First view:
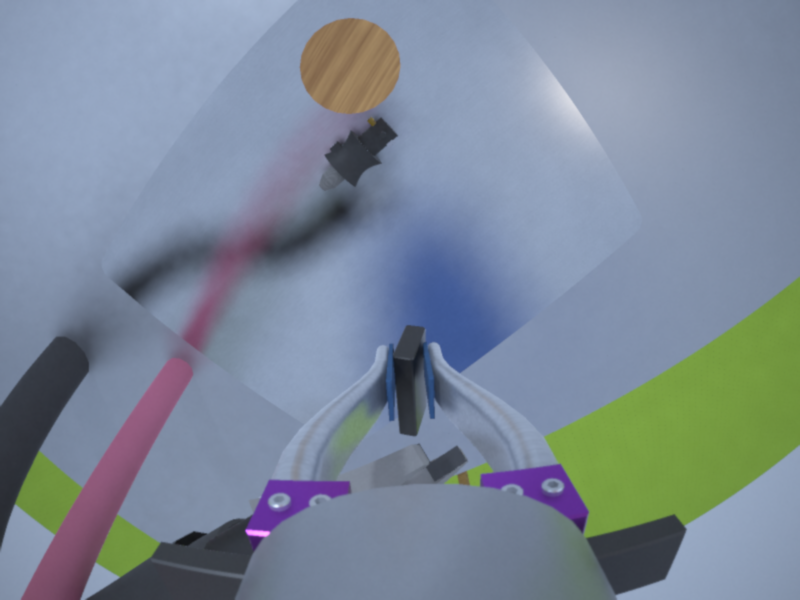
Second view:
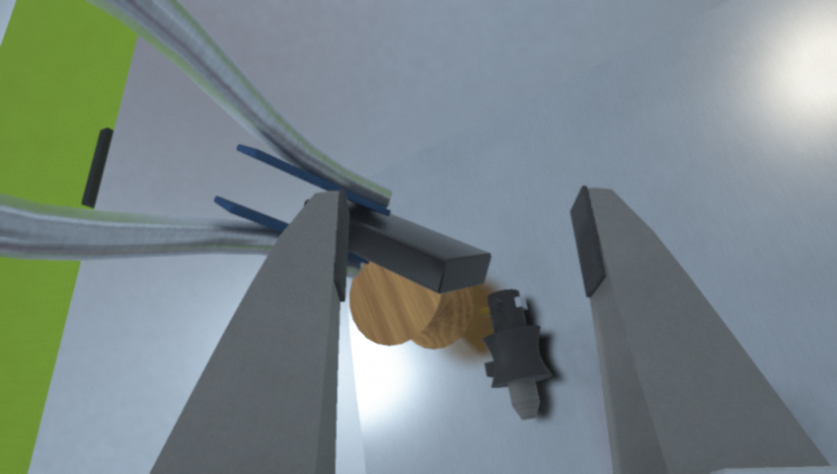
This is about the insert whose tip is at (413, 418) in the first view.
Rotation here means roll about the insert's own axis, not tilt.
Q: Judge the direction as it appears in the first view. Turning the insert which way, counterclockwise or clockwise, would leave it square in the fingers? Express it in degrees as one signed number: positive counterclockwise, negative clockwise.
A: 17
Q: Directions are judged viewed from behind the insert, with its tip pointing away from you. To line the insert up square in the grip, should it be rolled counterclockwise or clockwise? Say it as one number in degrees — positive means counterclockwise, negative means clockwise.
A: 17
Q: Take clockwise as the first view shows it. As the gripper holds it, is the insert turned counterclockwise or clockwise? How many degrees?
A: clockwise, 17°
